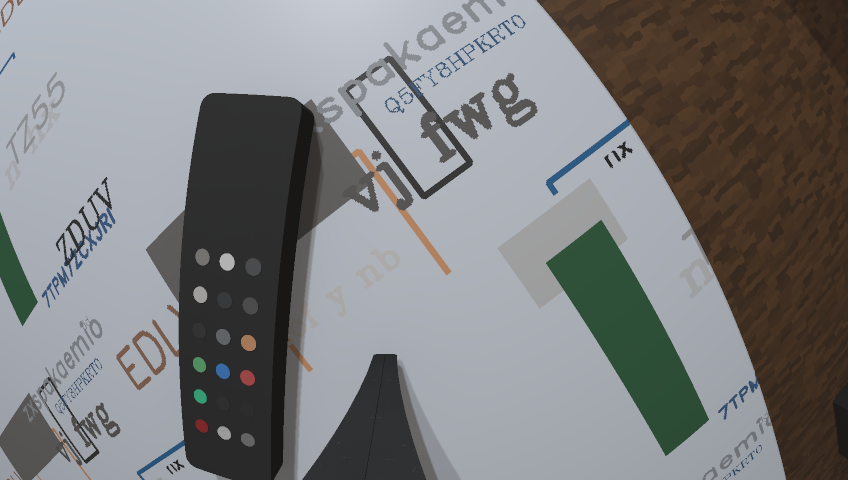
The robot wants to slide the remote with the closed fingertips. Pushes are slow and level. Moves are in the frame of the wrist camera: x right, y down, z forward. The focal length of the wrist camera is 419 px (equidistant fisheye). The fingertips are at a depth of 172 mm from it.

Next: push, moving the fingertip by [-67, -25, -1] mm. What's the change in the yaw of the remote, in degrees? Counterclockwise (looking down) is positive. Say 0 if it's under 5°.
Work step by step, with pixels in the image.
The push goes from [385, 359] to [236, 297].
In the image, it goes mostly left.
The center of mass is at [234, 304]. Projected to the push's height, it's at [238, 302].
The push's line passes through the center of mass.
Pushing left, through the center of mass, slides it with almost no turn.
Answer: 0
